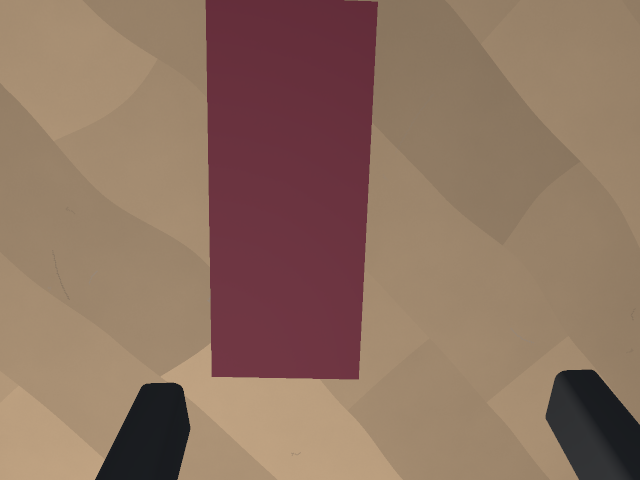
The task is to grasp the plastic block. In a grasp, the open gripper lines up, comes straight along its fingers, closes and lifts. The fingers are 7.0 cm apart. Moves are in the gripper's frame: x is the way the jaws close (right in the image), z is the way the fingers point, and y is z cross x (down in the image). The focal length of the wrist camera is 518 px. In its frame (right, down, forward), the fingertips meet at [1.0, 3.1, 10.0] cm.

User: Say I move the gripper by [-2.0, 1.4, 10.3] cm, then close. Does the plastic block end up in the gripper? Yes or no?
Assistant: No
